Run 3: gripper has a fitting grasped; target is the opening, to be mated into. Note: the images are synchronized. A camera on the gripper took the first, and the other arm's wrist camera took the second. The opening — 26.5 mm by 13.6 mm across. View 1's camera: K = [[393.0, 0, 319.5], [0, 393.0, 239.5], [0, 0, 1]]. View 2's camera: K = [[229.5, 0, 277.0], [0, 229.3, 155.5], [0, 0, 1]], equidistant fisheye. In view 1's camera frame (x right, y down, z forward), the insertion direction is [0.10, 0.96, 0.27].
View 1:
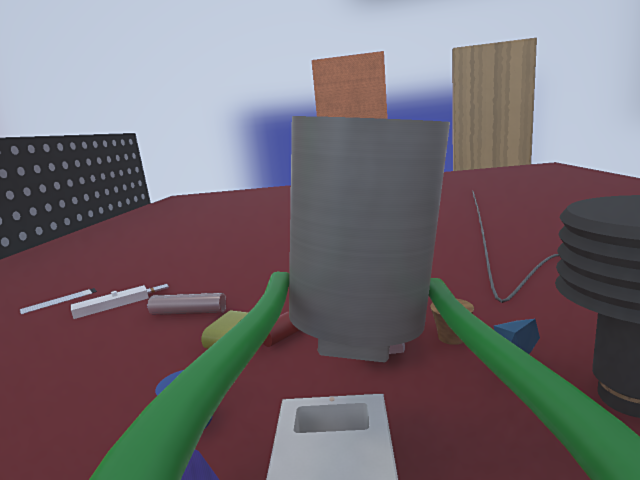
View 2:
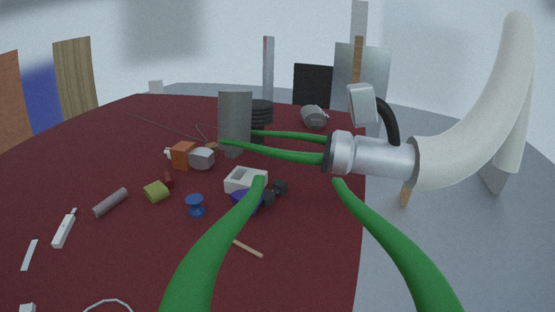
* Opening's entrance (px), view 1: (331, 417)
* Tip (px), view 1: (353, 349)
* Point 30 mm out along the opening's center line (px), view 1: (323, 343)
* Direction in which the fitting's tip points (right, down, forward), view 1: [-0.04, 0.96, 0.28]
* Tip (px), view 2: (234, 155)
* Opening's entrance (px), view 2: (238, 174)
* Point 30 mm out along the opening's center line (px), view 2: (237, 152)
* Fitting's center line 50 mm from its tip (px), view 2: (234, 116)
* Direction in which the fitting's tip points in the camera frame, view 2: [-0.07, 0.94, 0.34]
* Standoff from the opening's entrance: 20.5 mm
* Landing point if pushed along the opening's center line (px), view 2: (235, 168)
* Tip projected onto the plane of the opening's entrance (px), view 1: (357, 397)
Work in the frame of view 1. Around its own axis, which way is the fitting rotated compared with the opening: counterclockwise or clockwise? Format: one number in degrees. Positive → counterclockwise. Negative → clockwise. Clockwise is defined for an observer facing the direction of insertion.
-6
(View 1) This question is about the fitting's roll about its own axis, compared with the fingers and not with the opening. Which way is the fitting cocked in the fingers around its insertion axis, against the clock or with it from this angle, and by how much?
With the clock, 7°
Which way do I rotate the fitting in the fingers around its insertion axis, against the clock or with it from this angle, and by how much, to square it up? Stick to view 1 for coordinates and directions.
Against the clock, 7°
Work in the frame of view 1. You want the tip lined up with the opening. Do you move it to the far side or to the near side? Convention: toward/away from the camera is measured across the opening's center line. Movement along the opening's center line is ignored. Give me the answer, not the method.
Near side
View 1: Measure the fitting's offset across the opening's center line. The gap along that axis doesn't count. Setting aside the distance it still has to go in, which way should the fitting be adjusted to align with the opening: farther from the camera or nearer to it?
Nearer
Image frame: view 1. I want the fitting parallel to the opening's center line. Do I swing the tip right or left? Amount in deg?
Right, 8 degrees
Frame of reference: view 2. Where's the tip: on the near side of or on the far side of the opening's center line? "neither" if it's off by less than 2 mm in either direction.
Far side
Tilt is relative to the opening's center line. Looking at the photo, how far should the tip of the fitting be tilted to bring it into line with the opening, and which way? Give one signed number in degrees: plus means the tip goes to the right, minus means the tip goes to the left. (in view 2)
4°
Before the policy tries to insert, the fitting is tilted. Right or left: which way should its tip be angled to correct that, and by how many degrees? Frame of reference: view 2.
Right, 4 degrees
